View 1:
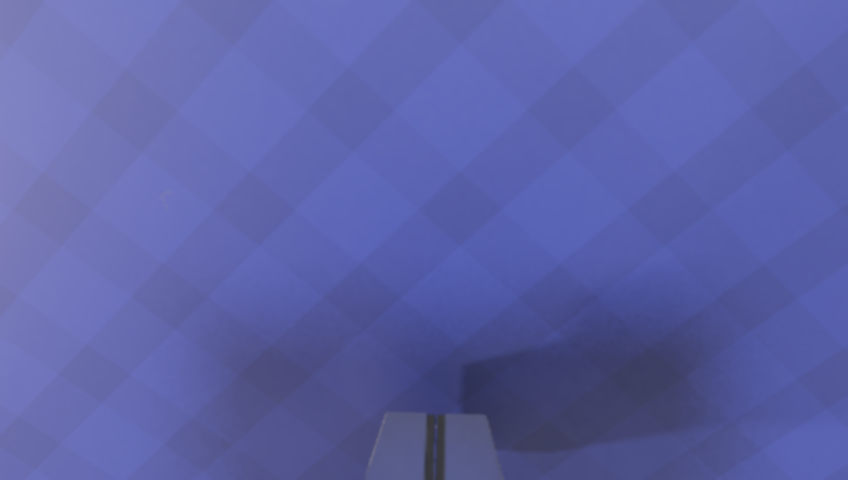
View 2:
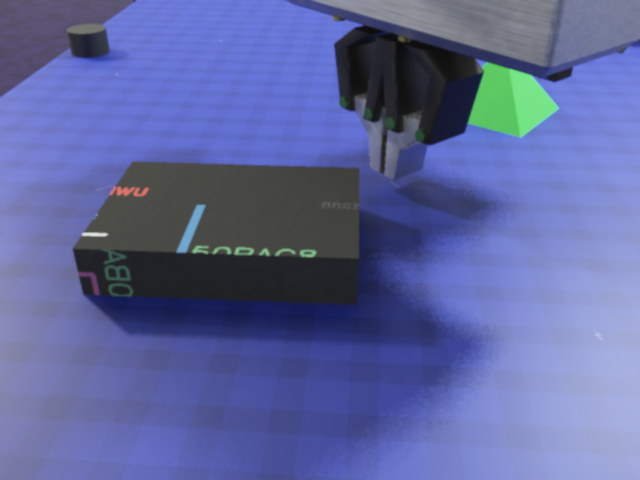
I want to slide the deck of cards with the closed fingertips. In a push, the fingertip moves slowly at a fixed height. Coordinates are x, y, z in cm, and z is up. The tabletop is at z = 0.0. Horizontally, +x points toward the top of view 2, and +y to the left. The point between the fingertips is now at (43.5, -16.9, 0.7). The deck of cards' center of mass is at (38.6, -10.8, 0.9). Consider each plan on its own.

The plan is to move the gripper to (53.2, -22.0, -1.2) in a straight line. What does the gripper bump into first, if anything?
The table

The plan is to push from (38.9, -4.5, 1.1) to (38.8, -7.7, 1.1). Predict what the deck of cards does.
It slides along with almost no turn.

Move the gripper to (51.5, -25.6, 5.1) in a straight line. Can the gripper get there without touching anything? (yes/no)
yes

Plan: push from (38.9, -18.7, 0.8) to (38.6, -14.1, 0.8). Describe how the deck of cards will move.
It slides along with almost no turn.

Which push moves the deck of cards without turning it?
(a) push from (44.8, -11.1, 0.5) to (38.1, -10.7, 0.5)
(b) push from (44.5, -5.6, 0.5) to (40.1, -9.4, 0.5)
(a)

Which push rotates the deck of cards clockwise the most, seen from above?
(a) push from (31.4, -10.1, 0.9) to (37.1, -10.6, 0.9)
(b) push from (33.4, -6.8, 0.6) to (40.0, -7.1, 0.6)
(b)
